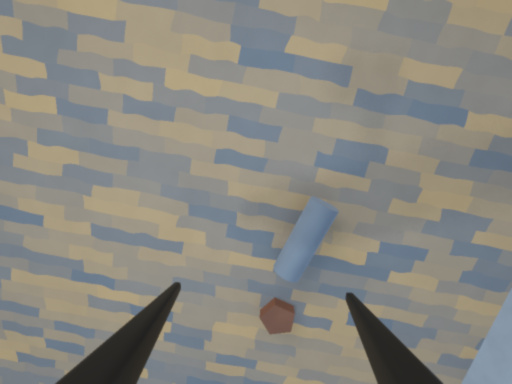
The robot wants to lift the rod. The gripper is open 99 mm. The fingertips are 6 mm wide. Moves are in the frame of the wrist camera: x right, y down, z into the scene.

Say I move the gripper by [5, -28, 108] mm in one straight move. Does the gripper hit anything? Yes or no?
Yes

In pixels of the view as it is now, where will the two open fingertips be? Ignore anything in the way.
[216, 220] and [313, 225]

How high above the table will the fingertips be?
-9 mm

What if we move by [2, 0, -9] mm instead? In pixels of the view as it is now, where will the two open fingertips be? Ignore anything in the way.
[180, 291] and [355, 302]

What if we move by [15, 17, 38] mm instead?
[216, 289] and [347, 297]

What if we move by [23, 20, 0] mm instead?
[219, 319] and [384, 330]

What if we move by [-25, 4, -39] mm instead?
[98, 327] and [320, 342]

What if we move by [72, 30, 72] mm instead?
[285, 289] and [398, 296]

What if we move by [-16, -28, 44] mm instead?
[177, 229] and [304, 236]

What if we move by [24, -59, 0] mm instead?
[219, 189] and [385, 197]
